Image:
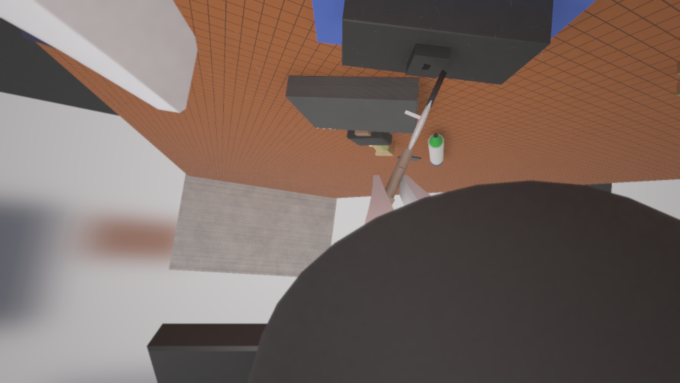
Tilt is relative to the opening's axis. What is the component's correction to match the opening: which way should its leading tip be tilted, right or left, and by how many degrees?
Left, 18 degrees
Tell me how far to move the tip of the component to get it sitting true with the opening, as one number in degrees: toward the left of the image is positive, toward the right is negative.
18°
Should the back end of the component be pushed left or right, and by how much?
Right, 18°
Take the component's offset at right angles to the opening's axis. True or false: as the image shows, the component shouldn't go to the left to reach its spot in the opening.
False
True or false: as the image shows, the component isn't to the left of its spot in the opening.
True
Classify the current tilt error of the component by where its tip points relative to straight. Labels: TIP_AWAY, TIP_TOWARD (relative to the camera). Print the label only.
TIP_TOWARD
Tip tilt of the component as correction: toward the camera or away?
As correction, the tip should be tilted 3° away from the camera.
